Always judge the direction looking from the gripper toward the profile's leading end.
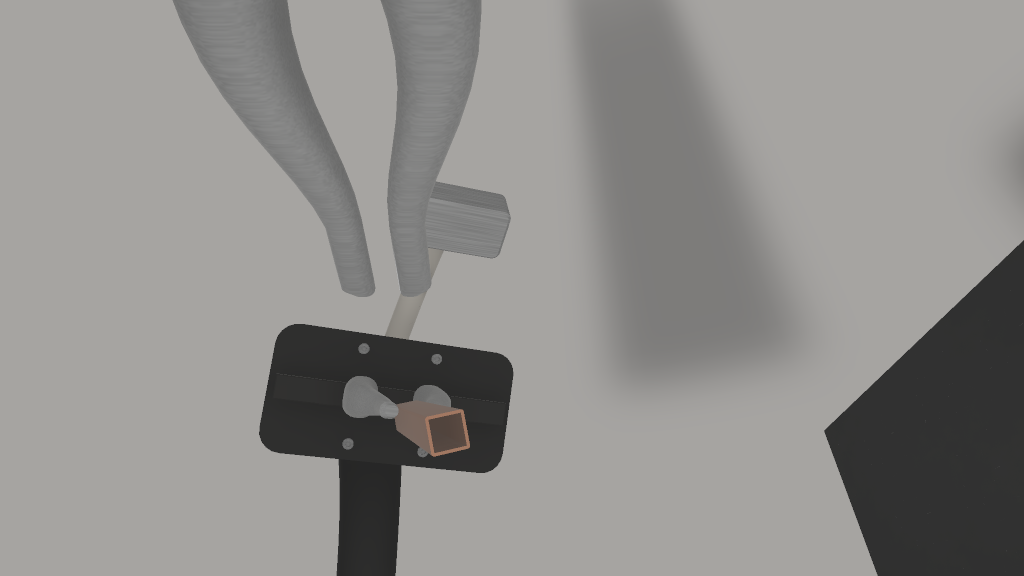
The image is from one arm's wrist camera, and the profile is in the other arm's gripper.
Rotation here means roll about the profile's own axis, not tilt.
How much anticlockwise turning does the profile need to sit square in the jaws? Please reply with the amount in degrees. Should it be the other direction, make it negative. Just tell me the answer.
+19

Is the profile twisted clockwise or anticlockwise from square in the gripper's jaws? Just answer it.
clockwise
